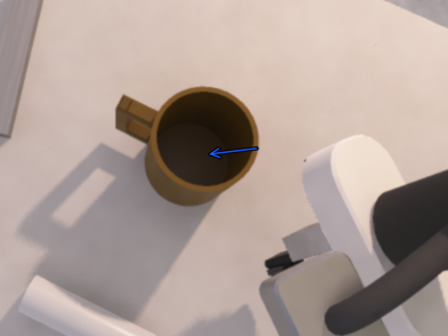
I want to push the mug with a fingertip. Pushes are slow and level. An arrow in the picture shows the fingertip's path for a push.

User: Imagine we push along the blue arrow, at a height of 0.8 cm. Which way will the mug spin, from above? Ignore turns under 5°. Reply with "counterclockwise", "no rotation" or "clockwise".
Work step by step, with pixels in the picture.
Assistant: The push goes from (256, 148) to (210, 154).
In the picture, it goes mostly left.
The center of mass is at (186, 149). Projected to the push's height, it's at (181, 157).
The push's line passes through the center of mass.
Pushing left, through the center of mass, slides it with almost no turn.
Answer: no rotation
